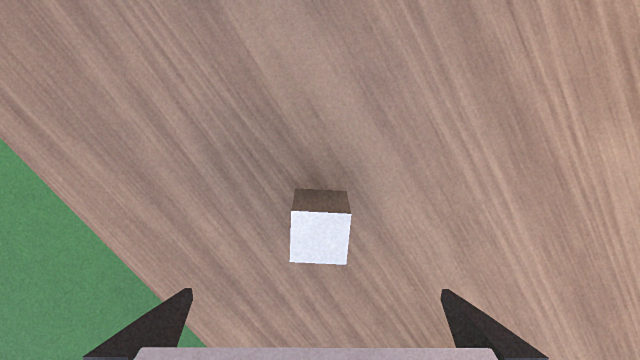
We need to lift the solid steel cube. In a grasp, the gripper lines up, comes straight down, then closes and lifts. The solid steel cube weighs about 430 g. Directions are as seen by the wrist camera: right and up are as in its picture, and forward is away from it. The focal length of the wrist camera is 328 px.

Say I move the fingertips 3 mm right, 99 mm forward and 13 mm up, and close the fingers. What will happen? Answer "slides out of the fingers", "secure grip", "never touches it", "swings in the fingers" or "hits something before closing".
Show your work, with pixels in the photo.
Open fingertips: [250, 227] and [394, 228]
Their height above the table: 17 mm
Way in: clear.
The fingers overlap it by 21 mm from their tips.
Width at the pads: 37 mm
Once gripped, the pads press on it head-on.
Weight: about 430 g
Center of mass: [319, 224], 4 mm horizontally from the middle of where it's gripped
The pads can hold that.
Answer: secure grip

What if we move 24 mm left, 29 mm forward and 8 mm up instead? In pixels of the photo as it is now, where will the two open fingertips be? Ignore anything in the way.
[166, 257] and [371, 258]

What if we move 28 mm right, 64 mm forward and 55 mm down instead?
[279, 347] and [448, 348]

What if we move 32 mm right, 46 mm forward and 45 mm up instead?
[283, 182] and [468, 183]

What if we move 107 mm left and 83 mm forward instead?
[80, 249] and [234, 250]

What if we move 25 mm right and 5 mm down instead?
[254, 305] and [502, 306]

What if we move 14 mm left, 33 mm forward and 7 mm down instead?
[190, 284] and [391, 285]
